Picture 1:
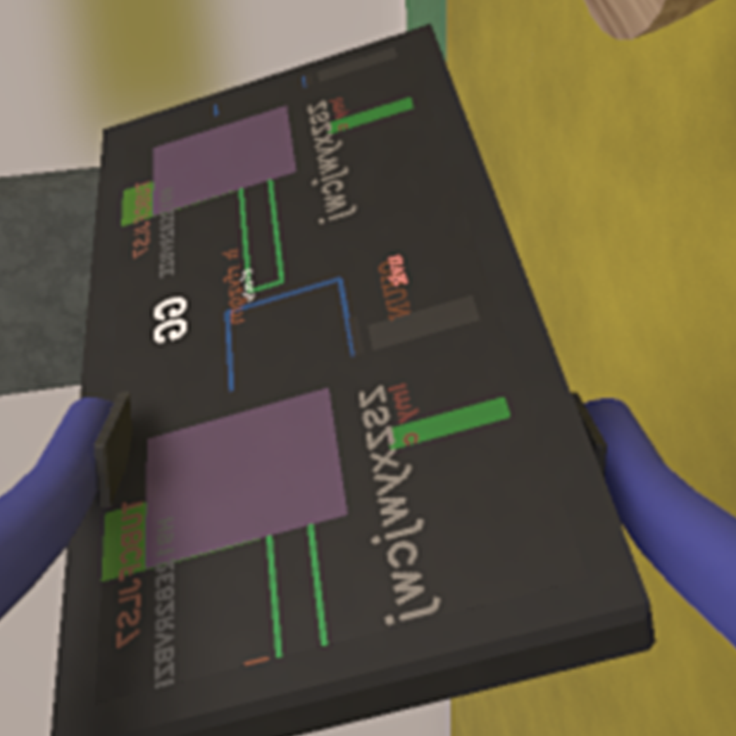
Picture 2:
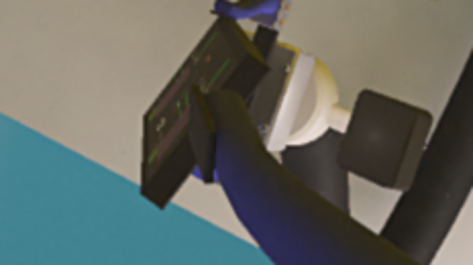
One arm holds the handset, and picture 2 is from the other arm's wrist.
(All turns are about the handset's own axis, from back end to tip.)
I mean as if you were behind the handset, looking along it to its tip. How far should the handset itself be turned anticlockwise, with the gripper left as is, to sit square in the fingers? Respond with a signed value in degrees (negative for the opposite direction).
-16
